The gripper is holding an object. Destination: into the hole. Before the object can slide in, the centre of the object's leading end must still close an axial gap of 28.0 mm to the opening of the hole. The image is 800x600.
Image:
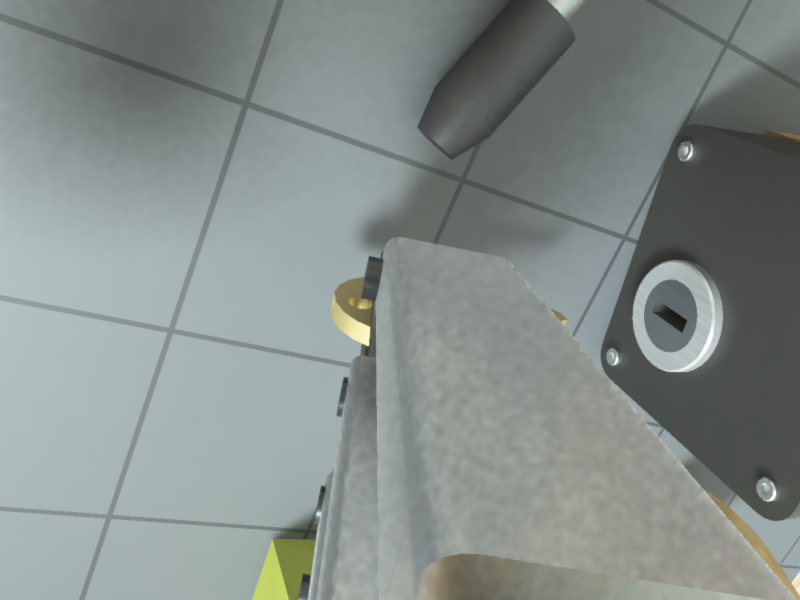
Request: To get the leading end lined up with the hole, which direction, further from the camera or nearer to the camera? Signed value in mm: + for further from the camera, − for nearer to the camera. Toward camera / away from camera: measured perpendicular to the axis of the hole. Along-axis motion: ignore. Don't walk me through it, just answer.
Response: 2.9
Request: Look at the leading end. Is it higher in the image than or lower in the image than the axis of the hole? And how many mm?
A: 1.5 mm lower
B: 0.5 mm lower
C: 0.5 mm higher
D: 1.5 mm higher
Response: A
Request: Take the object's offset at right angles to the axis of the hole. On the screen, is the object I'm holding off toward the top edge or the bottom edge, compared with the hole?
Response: bottom
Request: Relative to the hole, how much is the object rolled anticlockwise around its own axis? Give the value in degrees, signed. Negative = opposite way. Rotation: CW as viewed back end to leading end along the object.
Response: -2.3
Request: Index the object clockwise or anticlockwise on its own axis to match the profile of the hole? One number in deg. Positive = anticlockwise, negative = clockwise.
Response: 2.3
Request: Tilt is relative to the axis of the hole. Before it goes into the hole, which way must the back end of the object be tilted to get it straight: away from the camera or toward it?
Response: The back end must be tilted 2.1° toward the camera.
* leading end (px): (561, 321)
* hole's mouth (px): (669, 315)
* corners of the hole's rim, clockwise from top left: (657, 299), (687, 320), (682, 333), (652, 311)
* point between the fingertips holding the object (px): (400, 306)
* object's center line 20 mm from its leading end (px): (462, 316)
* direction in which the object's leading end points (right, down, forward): [0.93, 0.05, 0.35]
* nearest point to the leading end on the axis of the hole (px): (552, 313)
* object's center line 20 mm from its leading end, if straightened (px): (464, 319)
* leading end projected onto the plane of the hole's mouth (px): (680, 323)
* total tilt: 2.6°
